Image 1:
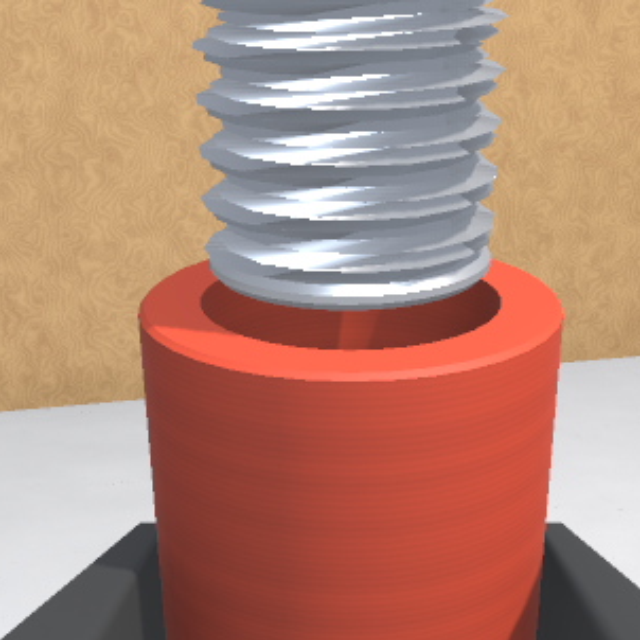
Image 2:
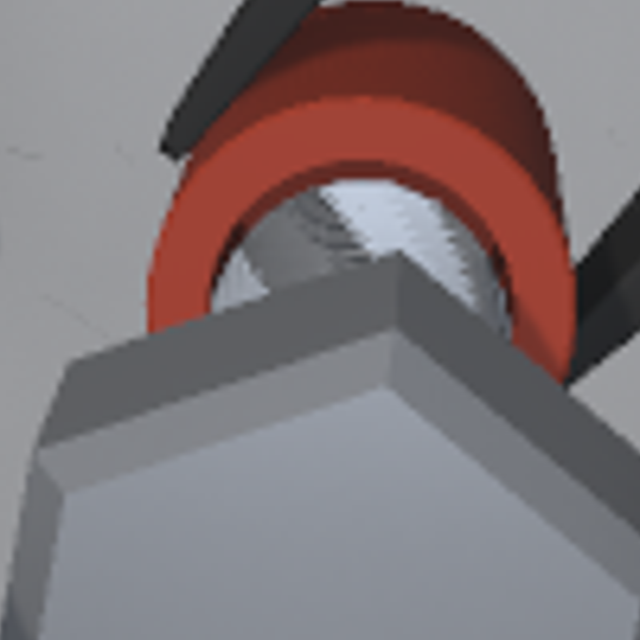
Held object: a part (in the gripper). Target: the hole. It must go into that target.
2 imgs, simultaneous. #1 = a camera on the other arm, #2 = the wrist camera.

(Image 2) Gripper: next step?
It's lined up and straight, so guide it straight in.
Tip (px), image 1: (349, 268)
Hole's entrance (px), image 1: (350, 297)
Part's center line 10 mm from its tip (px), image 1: (349, 116)
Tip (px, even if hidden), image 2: (360, 318)
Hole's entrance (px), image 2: (361, 311)
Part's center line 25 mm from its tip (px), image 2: (351, 410)
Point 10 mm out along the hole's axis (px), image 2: (357, 344)
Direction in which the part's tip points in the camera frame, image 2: [0.00, -0.14, 0.99]
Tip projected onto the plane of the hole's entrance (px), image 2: (361, 311)
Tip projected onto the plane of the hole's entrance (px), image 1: (350, 297)
